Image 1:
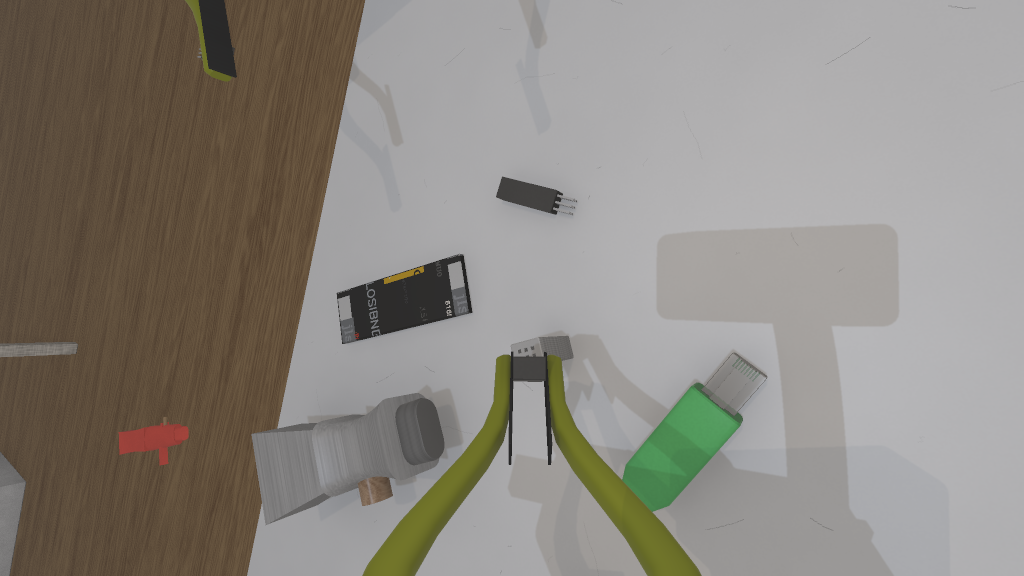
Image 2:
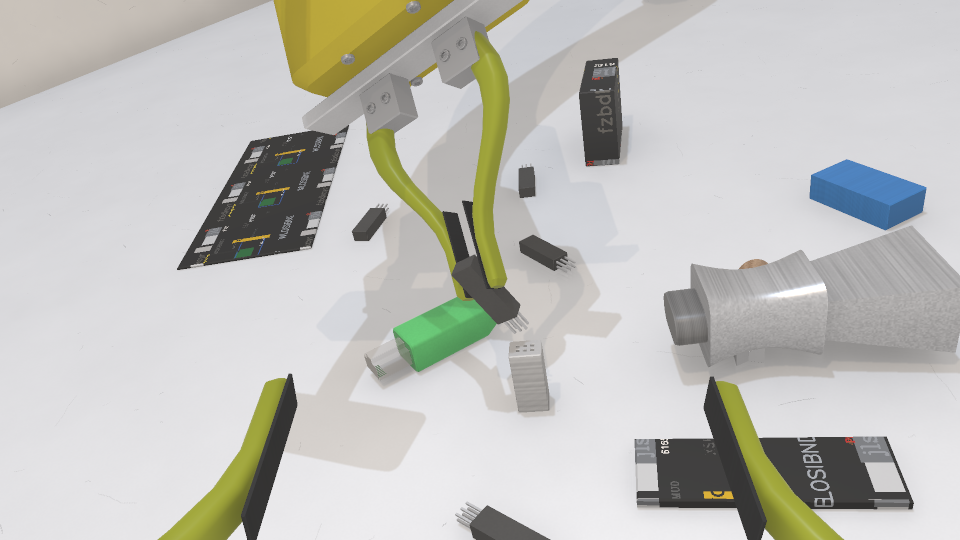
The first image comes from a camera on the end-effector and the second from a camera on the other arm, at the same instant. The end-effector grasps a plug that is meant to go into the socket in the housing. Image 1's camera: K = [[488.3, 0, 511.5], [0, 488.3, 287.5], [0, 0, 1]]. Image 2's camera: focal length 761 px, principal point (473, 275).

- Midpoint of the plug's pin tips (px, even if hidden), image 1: (527, 372)
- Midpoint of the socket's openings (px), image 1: (526, 353)
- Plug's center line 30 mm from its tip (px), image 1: (529, 368)
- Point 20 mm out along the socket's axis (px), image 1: (495, 357)
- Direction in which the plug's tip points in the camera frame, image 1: [0.02, 0.21, 0.98]
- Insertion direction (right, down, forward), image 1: [0.49, 0.06, 0.87]
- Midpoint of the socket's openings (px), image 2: (524, 347)
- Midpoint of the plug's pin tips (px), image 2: (521, 328)
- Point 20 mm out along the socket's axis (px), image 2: (517, 300)
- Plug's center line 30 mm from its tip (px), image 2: (468, 270)
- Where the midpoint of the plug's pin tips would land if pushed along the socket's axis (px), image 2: (523, 336)
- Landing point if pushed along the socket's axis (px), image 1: (532, 371)
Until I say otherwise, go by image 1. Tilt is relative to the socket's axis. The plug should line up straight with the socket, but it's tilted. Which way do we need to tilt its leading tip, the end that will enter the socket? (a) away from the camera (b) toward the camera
b
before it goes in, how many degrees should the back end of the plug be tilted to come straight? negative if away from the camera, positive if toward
-29°
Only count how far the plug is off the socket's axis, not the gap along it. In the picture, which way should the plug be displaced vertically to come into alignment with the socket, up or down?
Up
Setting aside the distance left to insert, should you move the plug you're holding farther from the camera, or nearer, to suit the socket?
Farther
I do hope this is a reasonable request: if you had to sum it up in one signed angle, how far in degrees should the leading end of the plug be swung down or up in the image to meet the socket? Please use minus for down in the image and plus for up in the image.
+3°
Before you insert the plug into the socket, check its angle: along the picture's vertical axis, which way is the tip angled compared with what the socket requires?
Down
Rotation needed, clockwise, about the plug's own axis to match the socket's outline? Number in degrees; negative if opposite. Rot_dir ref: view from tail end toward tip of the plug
-13
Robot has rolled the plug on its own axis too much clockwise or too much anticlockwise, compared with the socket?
clockwise
